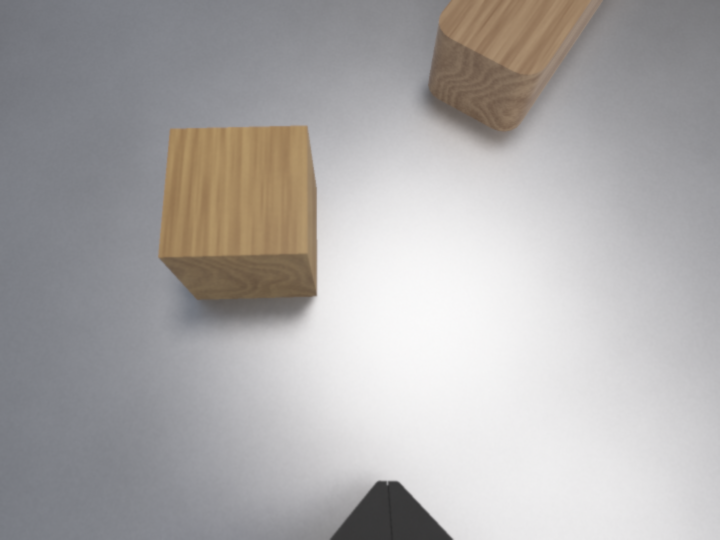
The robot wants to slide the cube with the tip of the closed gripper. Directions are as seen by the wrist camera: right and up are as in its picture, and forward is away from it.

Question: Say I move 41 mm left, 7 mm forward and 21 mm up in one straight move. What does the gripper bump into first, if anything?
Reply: Nothing

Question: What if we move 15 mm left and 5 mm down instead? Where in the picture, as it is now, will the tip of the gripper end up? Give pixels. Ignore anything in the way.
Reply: (315, 512)
